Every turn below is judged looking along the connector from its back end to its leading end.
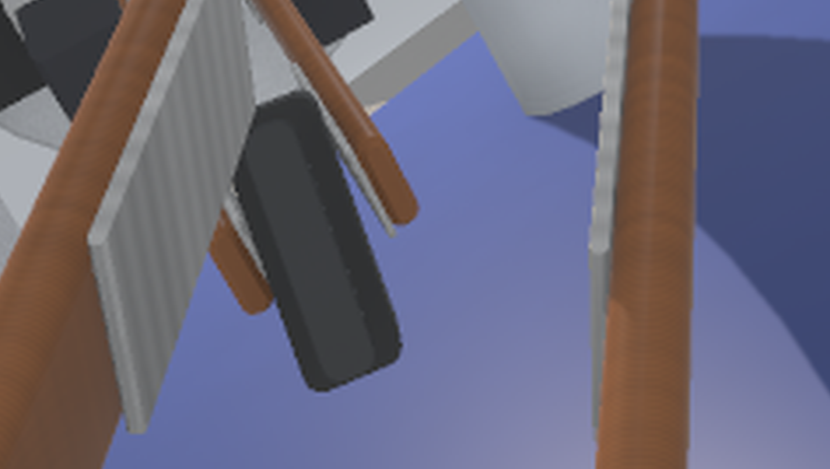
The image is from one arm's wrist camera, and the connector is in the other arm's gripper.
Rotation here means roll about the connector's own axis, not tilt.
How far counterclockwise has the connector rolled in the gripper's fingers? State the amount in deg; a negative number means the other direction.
9
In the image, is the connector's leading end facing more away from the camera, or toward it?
Toward
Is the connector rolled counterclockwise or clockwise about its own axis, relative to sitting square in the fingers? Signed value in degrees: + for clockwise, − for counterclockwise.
-9
